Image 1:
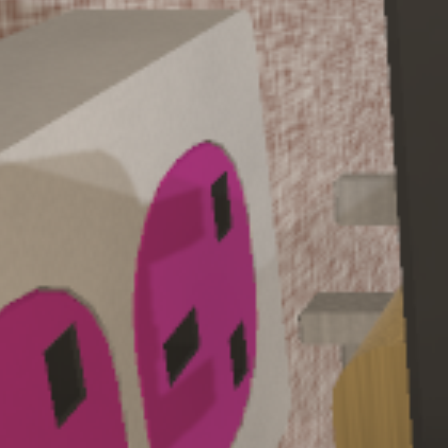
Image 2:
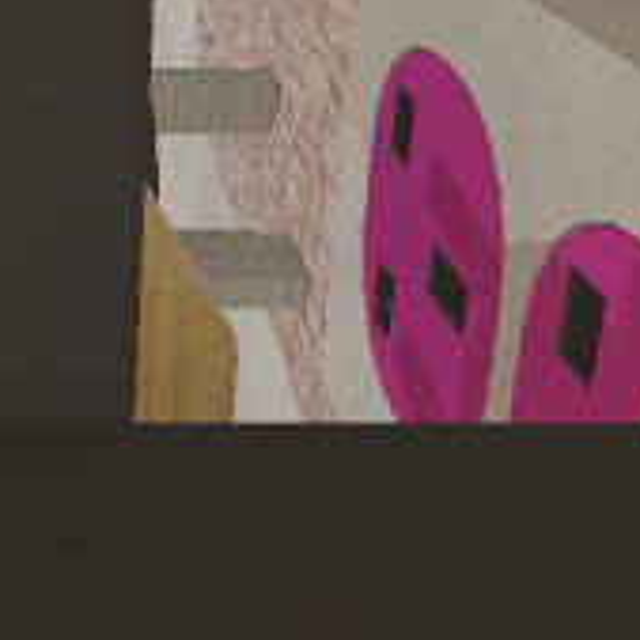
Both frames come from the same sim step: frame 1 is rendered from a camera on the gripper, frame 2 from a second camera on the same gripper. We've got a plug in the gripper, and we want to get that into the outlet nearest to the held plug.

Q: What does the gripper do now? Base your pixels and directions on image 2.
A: Turn the plug 7° anticlockwise, as seen from its rear end. Shift the plug 3 mm toward the bottom of the picture and 5 mm toward the viewer. Then slide it straight in.
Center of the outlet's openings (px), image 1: x=205, y=315
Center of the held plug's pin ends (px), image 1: x=322, y=297
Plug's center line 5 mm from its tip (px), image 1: x=360, y=297
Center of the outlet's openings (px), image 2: x=421, y=254
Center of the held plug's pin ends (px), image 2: x=284, y=229
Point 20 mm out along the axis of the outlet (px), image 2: x=234, y=254
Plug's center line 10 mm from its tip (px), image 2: x=193, y=229
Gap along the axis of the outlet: 13 mm
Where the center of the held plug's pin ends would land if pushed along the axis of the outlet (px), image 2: x=404, y=229
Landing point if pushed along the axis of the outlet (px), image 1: x=220, y=297
